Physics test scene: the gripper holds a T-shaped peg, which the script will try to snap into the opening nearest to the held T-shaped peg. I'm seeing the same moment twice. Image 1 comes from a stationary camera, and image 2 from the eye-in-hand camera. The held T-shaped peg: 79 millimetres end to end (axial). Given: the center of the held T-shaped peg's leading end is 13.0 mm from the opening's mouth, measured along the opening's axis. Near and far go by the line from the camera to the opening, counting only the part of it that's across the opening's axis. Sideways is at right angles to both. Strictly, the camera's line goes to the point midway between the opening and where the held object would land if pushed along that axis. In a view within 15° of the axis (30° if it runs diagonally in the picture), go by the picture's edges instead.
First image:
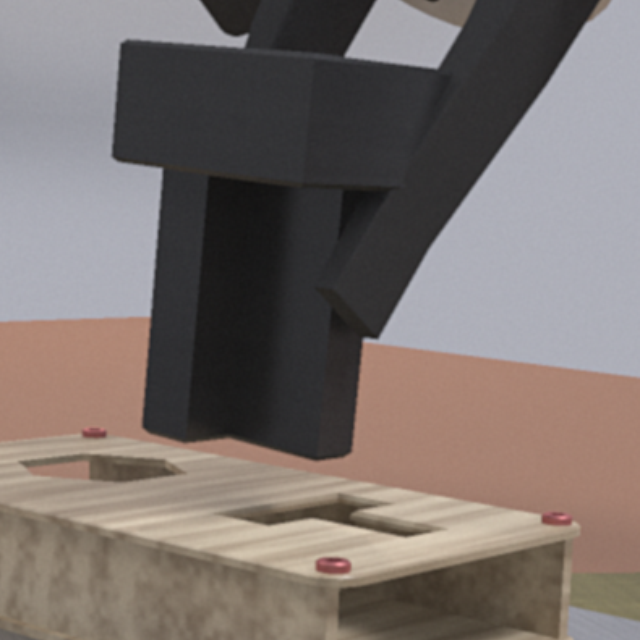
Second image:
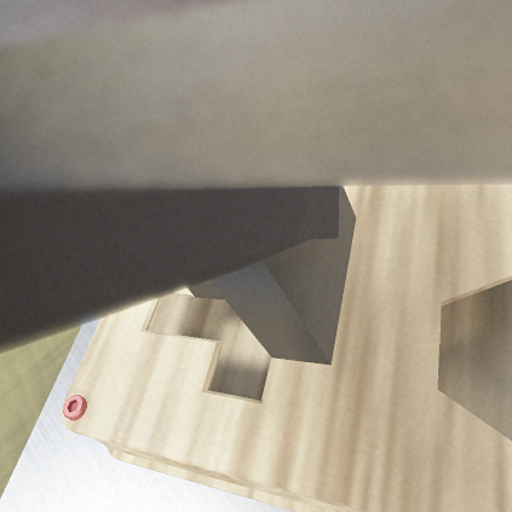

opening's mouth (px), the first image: x=349, y=517
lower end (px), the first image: x=266, y=443
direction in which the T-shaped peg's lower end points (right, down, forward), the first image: [-0.10, 0.98, 0.15]
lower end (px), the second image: x=269, y=284
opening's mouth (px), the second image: x=211, y=316
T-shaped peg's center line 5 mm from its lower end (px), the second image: x=262, y=273
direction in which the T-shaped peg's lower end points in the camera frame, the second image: [0.43, 0.64, 0.64]
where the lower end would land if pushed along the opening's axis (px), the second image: x=284, y=310
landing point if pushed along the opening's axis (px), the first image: x=264, y=504
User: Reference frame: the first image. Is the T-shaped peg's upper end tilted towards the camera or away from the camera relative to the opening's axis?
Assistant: towards
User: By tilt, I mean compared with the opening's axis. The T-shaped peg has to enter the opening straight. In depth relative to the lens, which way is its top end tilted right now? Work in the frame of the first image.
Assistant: Toward the lens
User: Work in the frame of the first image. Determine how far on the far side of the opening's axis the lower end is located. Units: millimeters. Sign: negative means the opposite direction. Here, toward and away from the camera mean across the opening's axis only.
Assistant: 10
